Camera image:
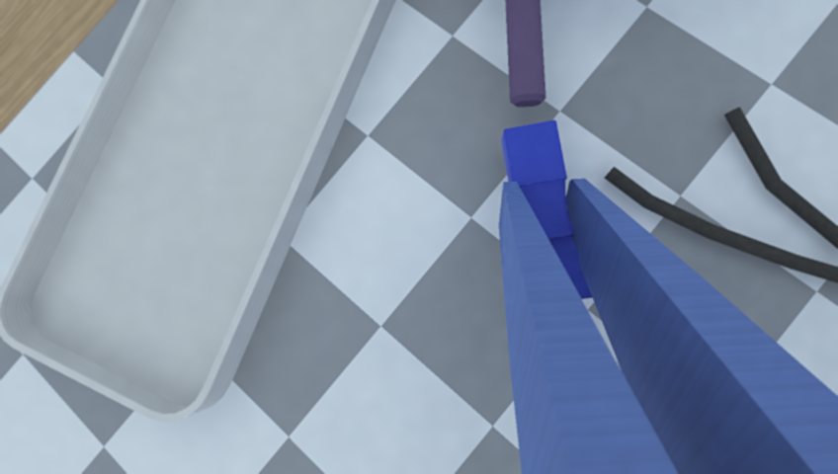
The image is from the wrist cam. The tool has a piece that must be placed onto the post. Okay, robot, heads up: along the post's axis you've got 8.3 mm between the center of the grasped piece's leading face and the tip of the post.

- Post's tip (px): (528, 103)
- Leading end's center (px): (527, 130)
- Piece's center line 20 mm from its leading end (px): (538, 189)
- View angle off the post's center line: 65.8°
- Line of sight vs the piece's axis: 72.5°
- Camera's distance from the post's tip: 15.5 cm
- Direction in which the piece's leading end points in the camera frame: [-0.14, -0.98, 0.12]
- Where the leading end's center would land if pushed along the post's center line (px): (526, 107)
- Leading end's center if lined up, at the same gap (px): (529, 127)

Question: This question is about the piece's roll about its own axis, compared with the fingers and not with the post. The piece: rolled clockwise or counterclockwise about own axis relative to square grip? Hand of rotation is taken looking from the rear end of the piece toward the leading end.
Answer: Counterclockwise

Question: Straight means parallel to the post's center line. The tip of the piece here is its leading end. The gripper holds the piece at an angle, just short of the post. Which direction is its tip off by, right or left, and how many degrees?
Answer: Left, 6.9 degrees

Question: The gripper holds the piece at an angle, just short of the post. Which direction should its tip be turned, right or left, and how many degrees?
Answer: Right, 6.9 degrees

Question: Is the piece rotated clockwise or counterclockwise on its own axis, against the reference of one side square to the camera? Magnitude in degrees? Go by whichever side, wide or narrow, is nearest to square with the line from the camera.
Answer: 10.1° clockwise

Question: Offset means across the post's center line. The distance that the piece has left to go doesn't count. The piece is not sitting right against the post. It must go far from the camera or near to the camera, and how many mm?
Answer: Near to the camera, by 2.5 mm.

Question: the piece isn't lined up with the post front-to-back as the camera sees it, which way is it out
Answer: back, away from the camera

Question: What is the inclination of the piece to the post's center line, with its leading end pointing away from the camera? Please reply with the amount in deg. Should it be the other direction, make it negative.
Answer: -3.3

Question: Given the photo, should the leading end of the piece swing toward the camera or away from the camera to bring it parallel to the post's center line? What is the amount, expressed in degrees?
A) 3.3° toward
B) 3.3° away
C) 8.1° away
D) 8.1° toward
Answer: B
